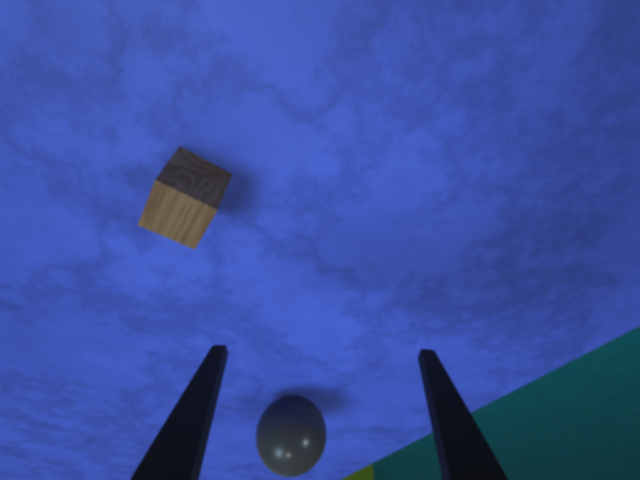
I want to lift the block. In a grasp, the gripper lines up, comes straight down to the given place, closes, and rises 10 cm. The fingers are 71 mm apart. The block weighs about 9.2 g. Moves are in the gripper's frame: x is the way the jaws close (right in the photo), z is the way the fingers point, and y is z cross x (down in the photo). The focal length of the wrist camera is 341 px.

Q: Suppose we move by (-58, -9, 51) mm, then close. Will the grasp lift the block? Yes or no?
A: No
